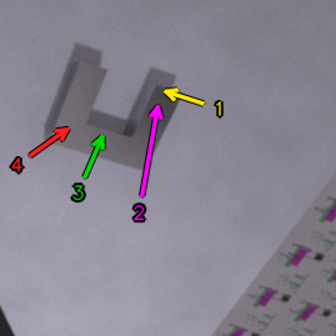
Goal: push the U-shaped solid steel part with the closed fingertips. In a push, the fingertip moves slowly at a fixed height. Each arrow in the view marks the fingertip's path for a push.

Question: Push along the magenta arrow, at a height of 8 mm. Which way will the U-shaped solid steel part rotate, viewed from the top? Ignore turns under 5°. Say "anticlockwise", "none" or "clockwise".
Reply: anticlockwise
